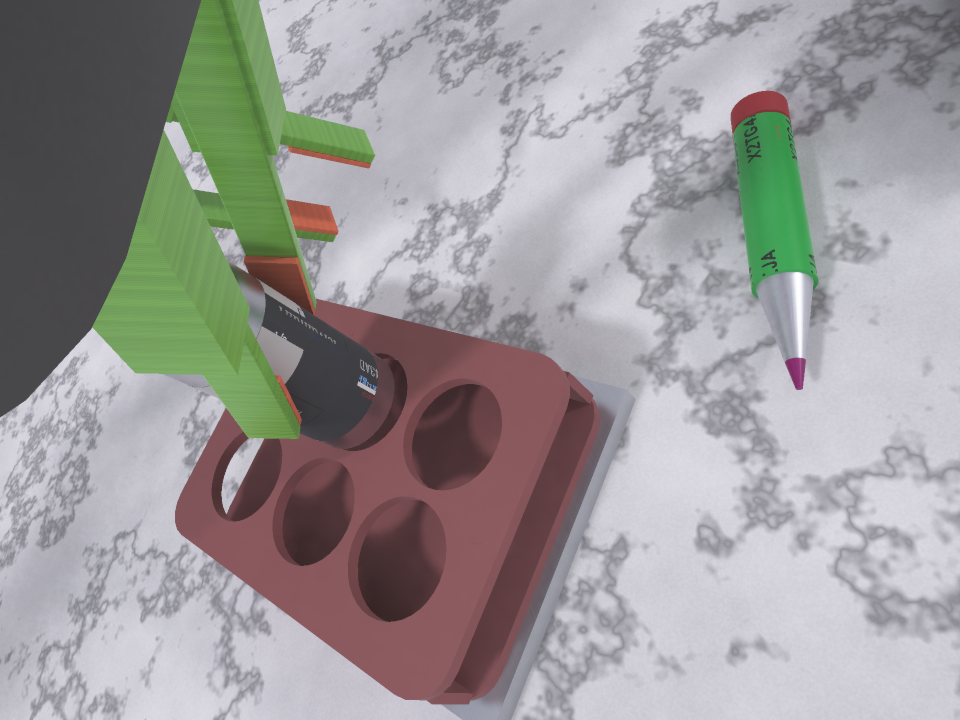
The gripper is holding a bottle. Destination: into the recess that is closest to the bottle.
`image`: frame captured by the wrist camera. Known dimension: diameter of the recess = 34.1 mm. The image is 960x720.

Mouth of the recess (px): (364, 400)
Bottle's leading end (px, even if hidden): (357, 402)
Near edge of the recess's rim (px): (398, 419)
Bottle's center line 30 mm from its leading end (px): (291, 367)
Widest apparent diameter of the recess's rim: 105 px
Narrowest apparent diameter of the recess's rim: 73 px
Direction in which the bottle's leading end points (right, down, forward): [0.50, 0.39, 0.78]
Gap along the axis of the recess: 1.8 mm
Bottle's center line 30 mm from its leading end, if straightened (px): (291, 366)
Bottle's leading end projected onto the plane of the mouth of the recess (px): (361, 404)
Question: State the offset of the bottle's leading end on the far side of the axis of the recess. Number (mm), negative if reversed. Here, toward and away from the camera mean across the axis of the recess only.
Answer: 0.6
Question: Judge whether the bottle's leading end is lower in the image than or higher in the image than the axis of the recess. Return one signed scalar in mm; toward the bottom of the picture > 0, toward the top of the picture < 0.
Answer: 1.6
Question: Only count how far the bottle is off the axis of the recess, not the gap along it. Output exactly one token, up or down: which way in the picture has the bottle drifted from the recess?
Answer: down
